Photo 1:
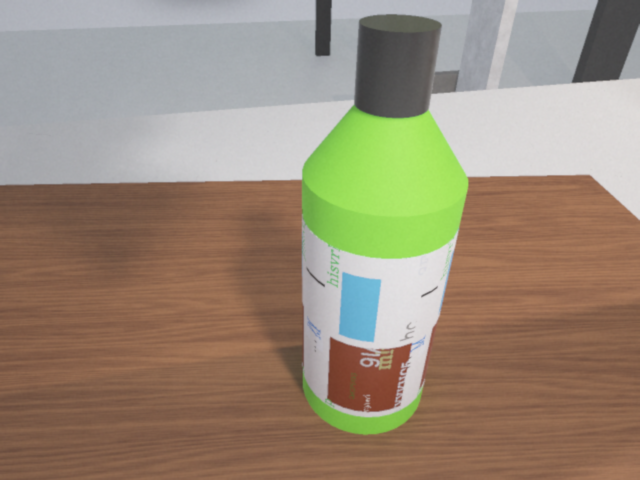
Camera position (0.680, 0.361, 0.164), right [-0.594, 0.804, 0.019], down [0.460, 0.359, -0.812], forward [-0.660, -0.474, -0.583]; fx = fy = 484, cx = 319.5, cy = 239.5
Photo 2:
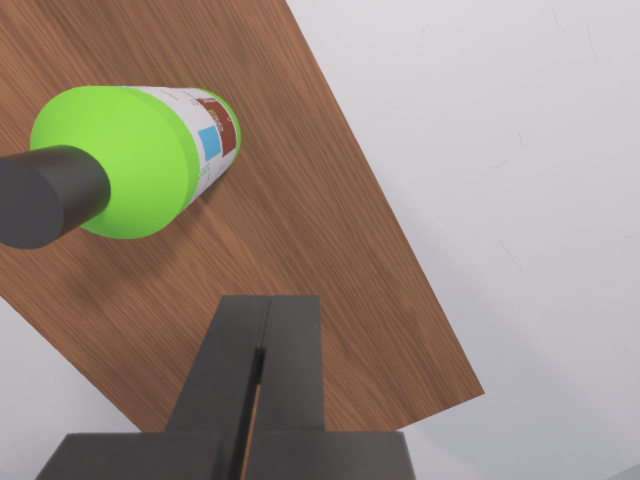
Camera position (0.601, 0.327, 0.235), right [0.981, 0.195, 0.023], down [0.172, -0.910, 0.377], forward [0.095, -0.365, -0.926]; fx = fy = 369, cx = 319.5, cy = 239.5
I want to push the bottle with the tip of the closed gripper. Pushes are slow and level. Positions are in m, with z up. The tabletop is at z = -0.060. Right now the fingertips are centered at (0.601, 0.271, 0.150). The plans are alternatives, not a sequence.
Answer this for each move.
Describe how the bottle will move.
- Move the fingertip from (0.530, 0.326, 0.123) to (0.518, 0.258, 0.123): It starts to tip over.
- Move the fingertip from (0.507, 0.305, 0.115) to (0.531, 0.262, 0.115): It starts to tip over.
